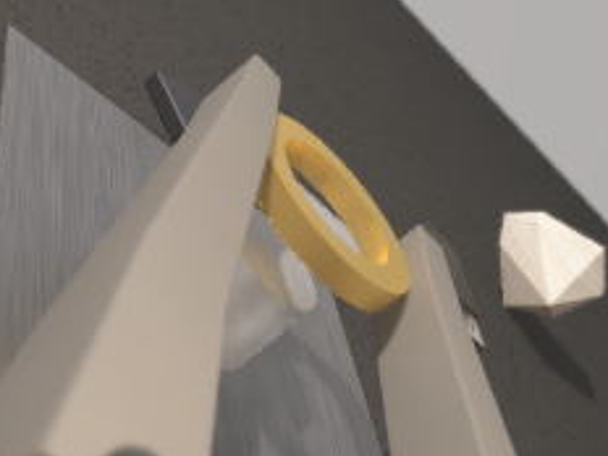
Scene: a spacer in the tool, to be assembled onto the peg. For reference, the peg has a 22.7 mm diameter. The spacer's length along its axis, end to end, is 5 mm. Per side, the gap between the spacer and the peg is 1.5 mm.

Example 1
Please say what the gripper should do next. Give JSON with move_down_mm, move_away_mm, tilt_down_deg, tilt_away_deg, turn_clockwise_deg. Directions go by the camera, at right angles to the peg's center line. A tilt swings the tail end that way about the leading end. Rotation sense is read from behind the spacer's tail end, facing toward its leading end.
{"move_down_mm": 0.0, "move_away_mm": 0.0, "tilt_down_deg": 0, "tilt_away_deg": 0, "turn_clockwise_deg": 0}
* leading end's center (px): (313, 218)
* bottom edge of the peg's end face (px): (313, 307)
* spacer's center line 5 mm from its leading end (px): (336, 200)
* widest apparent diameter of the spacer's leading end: 225 px
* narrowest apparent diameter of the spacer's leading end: 69 px
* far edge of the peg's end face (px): (288, 239)
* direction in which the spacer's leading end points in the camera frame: [-0.74, 0.64, 0.19]
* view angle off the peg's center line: 70°
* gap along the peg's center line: 9.6 mm
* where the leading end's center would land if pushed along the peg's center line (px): (271, 253)
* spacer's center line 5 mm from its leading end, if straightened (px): (336, 200)
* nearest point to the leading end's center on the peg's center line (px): (313, 218)
